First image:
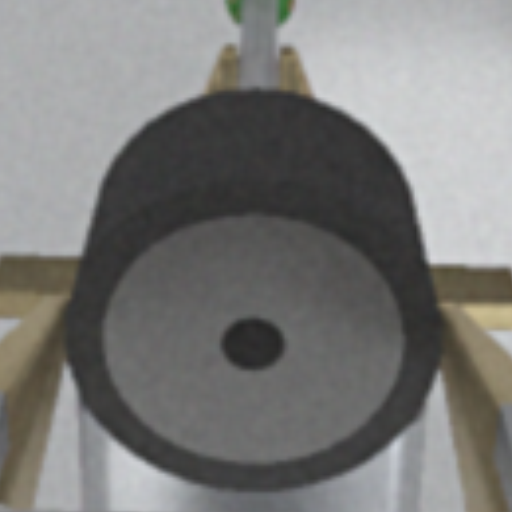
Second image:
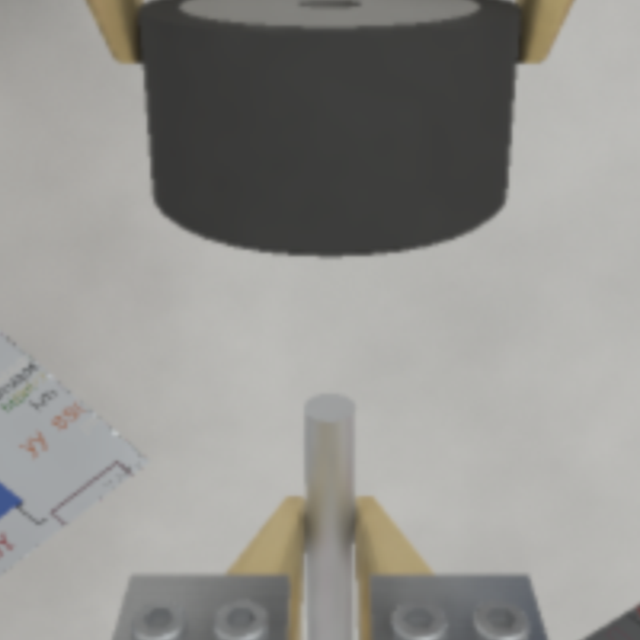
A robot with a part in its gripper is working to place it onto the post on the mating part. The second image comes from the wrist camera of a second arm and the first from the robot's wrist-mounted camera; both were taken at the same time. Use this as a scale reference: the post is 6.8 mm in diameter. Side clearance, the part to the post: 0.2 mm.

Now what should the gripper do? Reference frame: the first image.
It's lined up and straight, so push it straight on.
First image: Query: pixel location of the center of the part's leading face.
(255, 230)
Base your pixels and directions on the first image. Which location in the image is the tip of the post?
(257, 120)
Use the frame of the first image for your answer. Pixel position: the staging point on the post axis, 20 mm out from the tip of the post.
(256, 190)
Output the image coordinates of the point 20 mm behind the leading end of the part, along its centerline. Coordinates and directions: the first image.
(253, 334)
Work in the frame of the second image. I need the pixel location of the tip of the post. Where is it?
(329, 407)
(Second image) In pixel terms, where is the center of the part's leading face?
(329, 191)
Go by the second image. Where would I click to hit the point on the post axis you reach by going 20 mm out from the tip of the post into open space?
(329, 265)
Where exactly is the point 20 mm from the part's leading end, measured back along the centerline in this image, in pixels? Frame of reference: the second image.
(329, 19)
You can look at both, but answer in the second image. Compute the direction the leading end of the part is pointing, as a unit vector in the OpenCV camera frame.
[0.00, 0.94, 0.35]
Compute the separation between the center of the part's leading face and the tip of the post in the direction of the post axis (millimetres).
29.6 mm
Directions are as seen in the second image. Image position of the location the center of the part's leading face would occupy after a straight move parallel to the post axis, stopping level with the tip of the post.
(329, 407)
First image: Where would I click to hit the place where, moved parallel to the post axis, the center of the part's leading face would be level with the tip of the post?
(257, 120)
